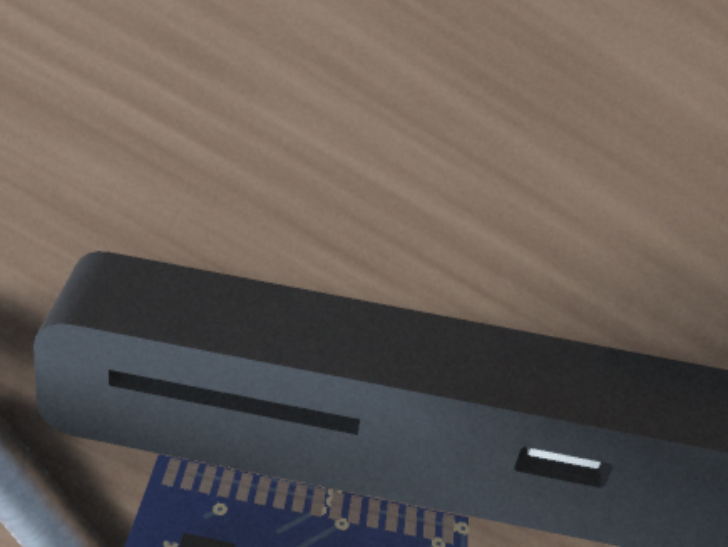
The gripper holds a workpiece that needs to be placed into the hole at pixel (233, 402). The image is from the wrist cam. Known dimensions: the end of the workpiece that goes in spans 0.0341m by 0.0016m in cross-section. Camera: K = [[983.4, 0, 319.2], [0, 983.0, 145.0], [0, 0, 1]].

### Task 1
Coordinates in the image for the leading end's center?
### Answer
(311, 488)
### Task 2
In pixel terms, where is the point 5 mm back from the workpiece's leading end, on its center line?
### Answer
(304, 526)
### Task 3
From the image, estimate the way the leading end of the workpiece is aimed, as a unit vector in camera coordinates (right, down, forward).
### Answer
[0.14, -0.49, 0.86]
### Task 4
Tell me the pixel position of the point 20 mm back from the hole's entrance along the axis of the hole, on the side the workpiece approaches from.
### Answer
(198, 524)
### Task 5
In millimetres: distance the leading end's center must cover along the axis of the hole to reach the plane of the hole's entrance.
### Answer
24.5 mm
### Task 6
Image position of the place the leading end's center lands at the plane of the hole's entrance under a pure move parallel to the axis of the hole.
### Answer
(339, 334)
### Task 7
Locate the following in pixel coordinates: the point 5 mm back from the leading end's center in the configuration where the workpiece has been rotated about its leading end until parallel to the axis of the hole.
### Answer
(304, 528)
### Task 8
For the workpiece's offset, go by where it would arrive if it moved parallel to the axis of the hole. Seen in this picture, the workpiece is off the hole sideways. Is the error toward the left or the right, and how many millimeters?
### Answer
Toward the right, 11.7 mm
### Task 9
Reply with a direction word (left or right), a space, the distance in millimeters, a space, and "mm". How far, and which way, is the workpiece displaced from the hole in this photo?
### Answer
right 11.7 mm
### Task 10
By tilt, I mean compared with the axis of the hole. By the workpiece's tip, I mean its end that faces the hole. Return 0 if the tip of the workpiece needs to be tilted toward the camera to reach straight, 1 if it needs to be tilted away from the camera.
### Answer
0
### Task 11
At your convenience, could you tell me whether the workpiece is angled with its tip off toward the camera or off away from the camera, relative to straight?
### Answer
Away
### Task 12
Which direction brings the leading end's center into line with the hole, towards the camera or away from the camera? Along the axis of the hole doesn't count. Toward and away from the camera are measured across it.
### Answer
Away
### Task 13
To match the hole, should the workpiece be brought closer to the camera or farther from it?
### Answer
Farther
